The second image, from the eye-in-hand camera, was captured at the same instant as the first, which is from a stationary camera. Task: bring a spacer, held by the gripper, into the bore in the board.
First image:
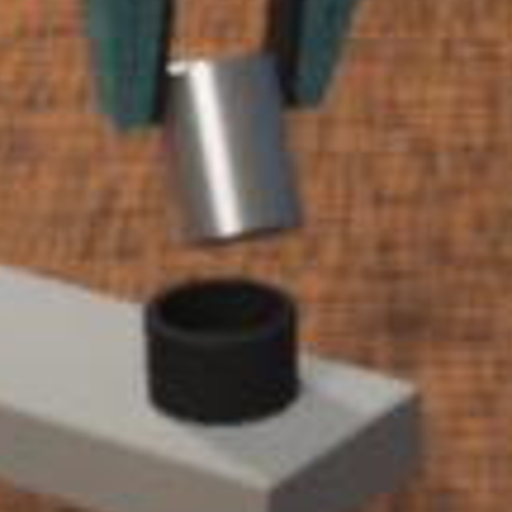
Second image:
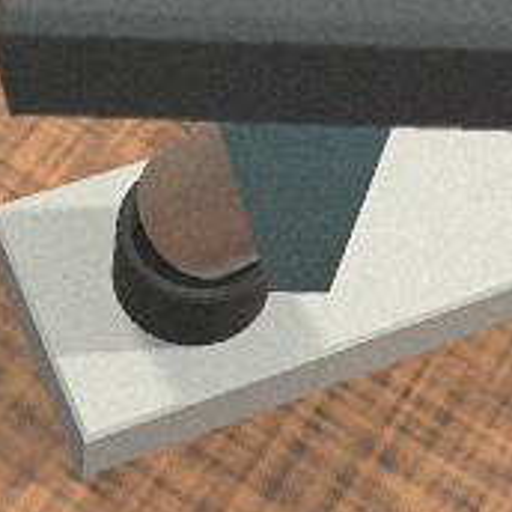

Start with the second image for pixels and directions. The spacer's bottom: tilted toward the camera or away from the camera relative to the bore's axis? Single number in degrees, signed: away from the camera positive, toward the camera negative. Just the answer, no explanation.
3
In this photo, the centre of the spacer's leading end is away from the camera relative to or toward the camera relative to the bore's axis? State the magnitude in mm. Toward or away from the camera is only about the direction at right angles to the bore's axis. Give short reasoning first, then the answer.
The second image: bottom at (197, 210), bore at (200, 226)
The first image: bottom at (242, 237), bore at (220, 307)
Let g be the gap along the axis, d the offset away from the second image's camera, and s the offset to the right in the second image
s ≈ -0.6 mm
In the second image it looks 1.8 mm out along the axis: 0.5 g + 0.87 d = 1.8
In the first image it looks 8.7 mm out along the axis: 0.91 g - 0.15 d + 0.39 s = 8.7
Solving: g = 9.3 mm, d = -3.3 mm
Answer: Toward, 3.3 mm
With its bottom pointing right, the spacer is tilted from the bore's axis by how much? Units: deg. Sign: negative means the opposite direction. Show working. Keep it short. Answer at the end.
Bottom at (197, 210)
10 mm back along its center line: (249, 181)
If it were straight, that would be at (205, 163)
The difference has a component of 46.0 px right
At about 9.23 px/mm, that's 46.0 / 9.23 = 5.0 mm
Its rear end leans asin(5.0 / 10) = 30° that way, so its bottom points left
Answer: -30
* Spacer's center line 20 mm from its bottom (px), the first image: (213, 79)
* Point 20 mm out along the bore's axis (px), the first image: (213, 159)
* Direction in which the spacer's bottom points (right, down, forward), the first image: [0.18, 0.98, 0.05]
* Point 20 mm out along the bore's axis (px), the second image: (216, 136)
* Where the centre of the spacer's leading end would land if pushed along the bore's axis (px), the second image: (190, 249)
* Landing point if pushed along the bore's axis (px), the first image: (245, 304)
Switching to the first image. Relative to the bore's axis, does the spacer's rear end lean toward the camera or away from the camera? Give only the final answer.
Away
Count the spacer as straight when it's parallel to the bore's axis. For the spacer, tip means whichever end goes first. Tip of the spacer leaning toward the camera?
Yes
